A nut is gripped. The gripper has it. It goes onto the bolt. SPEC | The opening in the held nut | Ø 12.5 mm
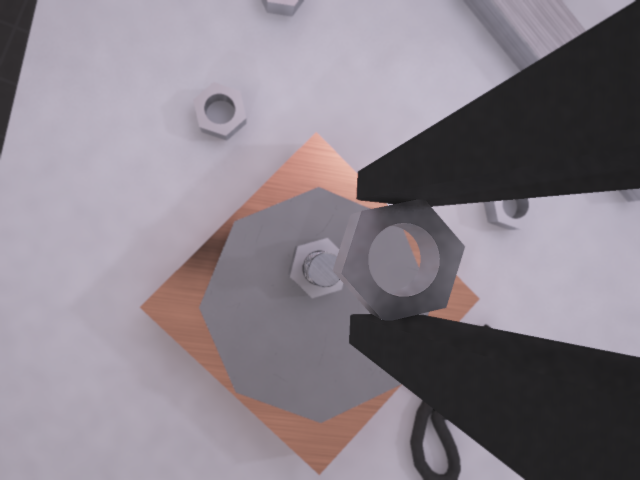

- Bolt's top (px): (325, 269)
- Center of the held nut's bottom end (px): (388, 258)
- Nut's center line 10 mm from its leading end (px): (404, 259)
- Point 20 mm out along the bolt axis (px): (336, 272)
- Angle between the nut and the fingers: 18°
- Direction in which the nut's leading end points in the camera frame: [-0.13, 0.01, 0.99]
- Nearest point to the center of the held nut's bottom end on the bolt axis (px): (381, 286)
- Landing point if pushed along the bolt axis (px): (329, 253)

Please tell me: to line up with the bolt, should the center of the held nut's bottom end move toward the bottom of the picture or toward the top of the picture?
Down

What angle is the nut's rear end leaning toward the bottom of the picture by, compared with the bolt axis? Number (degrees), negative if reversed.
0

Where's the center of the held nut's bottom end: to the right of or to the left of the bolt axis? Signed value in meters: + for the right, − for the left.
0.0013

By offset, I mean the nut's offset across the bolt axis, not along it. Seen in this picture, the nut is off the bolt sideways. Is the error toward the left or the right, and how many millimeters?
Toward the right, 1.3 mm
